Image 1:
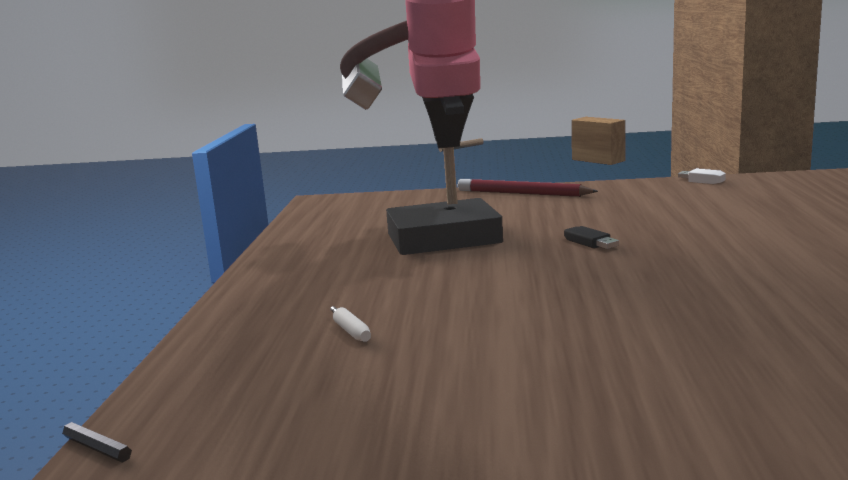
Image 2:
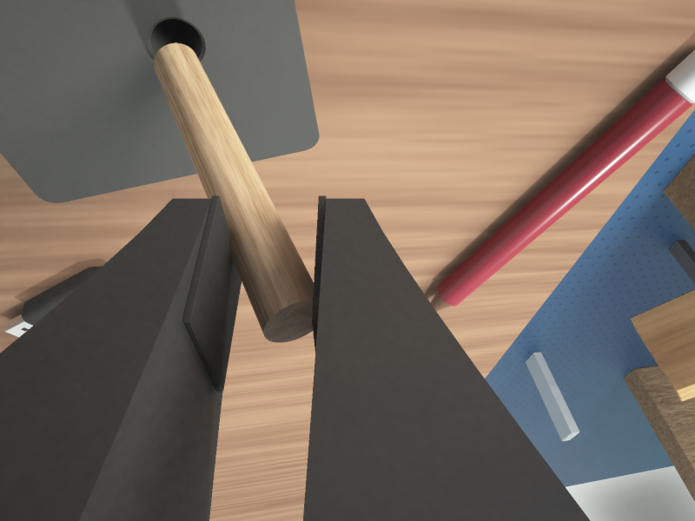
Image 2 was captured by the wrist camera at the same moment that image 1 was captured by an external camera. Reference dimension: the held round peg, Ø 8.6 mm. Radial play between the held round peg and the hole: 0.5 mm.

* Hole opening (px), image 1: (450, 208)
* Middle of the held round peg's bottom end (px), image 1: (452, 204)
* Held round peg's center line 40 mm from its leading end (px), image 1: (449, 155)
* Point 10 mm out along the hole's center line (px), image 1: (449, 196)
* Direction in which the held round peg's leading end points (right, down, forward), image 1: [0.07, 1.00, 0.06]
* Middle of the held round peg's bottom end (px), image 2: (176, 64)
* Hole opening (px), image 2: (176, 44)
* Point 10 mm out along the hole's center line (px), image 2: (176, 72)
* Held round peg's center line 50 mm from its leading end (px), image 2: (259, 243)
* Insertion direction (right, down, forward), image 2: [-0.20, -0.77, 0.61]
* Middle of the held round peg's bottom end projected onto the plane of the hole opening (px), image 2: (176, 54)
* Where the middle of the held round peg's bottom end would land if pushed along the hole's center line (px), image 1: (452, 208)

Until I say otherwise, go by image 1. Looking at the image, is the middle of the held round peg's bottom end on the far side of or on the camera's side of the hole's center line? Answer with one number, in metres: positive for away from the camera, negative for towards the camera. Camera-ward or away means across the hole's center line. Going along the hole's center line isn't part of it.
-0.0004

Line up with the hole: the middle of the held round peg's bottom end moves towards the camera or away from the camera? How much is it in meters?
Away, 0.0004 m

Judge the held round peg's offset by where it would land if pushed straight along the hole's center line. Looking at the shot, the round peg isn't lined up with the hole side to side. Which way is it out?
Right

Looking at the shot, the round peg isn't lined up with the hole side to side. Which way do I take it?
Left

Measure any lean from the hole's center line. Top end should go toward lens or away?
toward

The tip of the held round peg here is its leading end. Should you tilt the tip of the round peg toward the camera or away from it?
away

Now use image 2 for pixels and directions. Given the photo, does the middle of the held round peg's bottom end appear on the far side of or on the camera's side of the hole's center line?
Far side

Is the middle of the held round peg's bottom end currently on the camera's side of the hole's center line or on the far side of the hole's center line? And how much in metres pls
Far side, 0.0021 m
